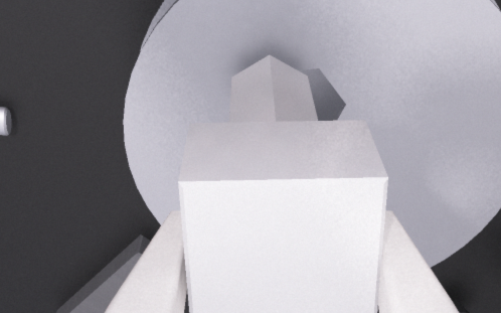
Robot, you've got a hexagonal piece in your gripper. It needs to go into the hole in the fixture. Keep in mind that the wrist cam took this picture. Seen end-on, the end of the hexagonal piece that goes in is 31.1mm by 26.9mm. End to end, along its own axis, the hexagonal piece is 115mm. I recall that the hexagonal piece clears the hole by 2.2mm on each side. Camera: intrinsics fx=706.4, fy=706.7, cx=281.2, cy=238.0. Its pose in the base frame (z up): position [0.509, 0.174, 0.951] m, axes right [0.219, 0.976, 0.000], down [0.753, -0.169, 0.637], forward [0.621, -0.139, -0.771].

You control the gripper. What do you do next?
Tilt the hexagonal piece's back end 2° left and 9° away from the camera, pivoting on its leading end. Twist it 24° clockwise, as seen from its back end. Move the hexagonal piece 10 mm right and 9 mm away from the camera. Then slide it straight in.
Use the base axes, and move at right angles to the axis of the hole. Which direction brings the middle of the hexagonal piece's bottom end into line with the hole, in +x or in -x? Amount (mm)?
11 mm +x
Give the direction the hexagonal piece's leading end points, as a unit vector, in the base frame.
[0.15, -0.08, -0.99]
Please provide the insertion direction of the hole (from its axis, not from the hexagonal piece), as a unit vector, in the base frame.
[0.00, 0.00, -1.00]
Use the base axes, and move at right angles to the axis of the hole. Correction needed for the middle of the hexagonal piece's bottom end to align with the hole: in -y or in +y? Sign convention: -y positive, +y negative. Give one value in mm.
-8
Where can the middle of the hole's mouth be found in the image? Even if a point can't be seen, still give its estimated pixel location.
[298, 108]
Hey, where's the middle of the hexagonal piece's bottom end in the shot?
[269, 97]
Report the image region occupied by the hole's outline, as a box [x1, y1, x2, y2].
[253, 69, 343, 145]
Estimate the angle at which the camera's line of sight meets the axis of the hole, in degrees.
29
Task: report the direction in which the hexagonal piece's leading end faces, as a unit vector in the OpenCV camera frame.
[-0.04, -0.51, 0.86]
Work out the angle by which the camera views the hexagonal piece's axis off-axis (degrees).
19
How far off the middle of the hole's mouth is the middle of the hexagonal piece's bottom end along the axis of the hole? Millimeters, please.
7 mm
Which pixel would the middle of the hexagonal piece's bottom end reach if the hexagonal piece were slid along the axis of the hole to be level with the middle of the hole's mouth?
[270, 87]
